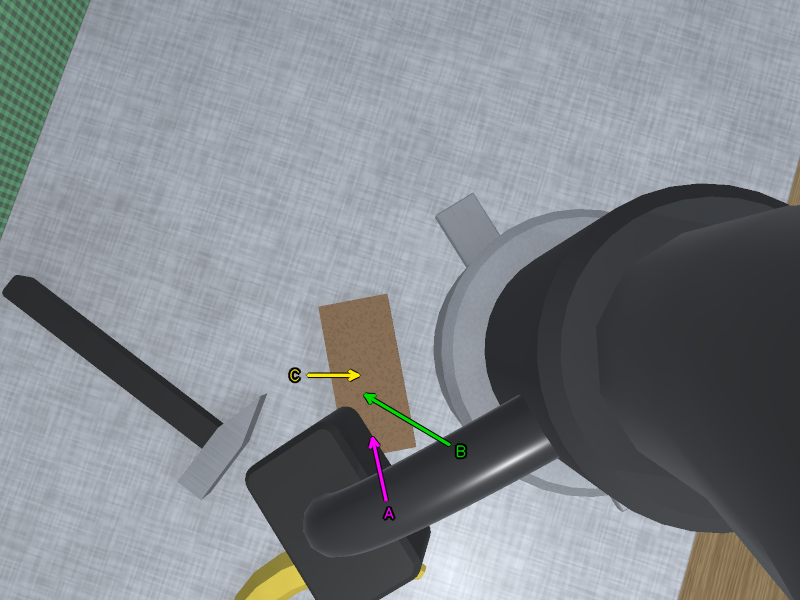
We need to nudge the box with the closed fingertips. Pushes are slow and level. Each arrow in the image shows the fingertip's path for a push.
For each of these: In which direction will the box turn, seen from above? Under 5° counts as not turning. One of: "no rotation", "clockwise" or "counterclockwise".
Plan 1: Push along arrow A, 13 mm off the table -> no rotation
